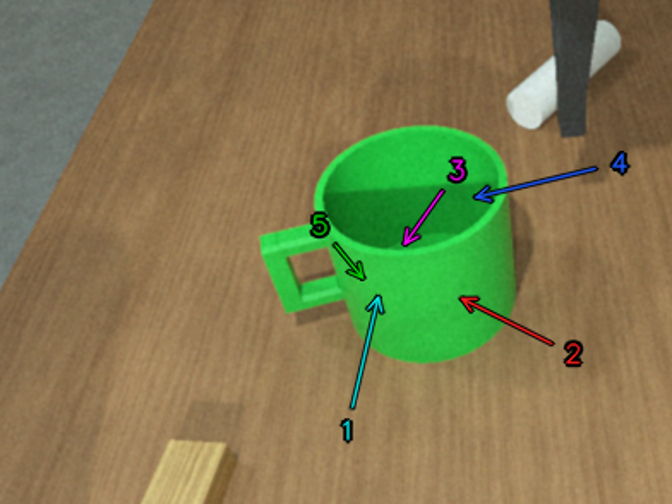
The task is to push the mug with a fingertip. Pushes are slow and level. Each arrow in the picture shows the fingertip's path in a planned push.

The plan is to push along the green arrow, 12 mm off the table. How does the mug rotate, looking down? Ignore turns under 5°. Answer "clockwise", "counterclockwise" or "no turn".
counterclockwise
